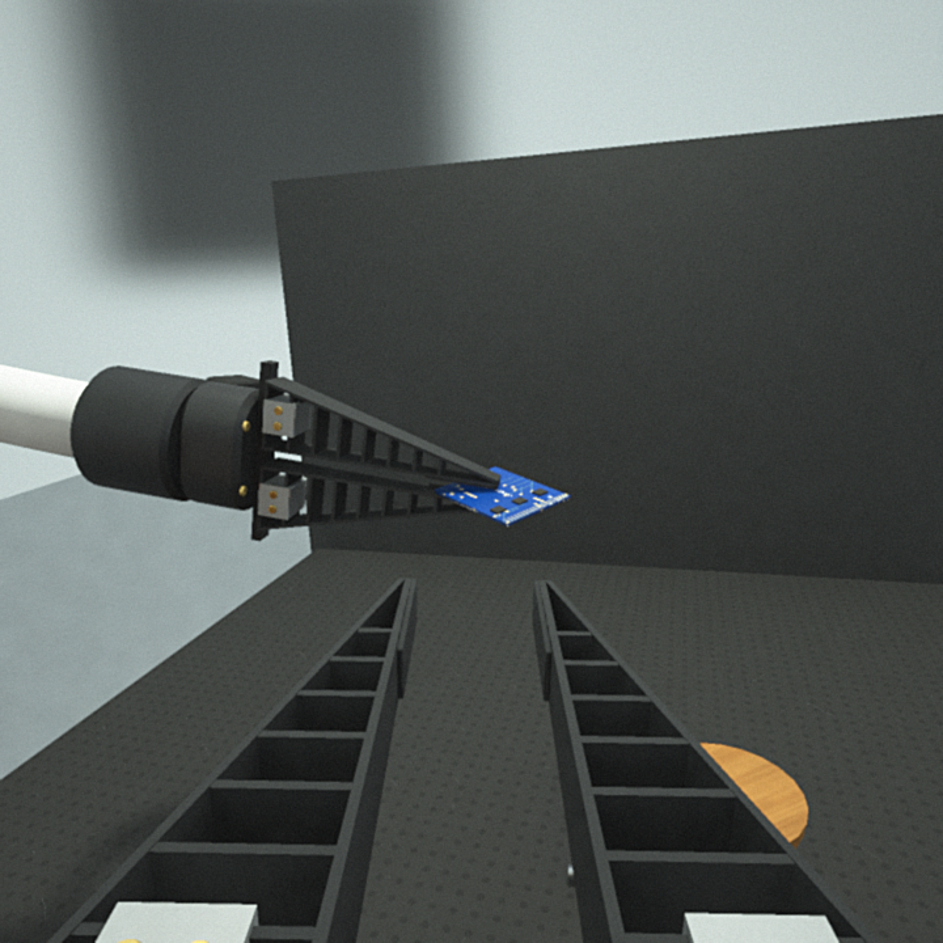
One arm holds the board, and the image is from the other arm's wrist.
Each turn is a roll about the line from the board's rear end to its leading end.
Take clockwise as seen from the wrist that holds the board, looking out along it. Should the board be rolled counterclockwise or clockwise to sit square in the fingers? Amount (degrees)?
12° counterclockwise
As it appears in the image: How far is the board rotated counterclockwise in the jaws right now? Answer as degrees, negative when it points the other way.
12
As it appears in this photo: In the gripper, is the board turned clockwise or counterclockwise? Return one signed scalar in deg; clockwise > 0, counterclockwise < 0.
-12
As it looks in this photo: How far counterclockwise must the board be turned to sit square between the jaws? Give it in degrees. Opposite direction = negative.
-12
